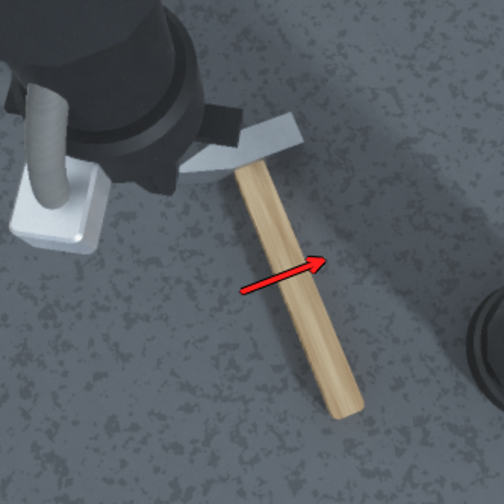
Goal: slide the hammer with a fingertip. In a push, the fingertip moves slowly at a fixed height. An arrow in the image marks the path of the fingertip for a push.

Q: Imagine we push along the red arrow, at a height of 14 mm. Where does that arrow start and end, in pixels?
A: From (242, 291) to (322, 260)

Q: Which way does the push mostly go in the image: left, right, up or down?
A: right

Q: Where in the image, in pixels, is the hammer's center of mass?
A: (252, 166)

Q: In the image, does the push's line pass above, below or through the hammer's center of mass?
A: Below it

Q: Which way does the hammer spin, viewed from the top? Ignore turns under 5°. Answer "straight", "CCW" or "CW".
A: CCW
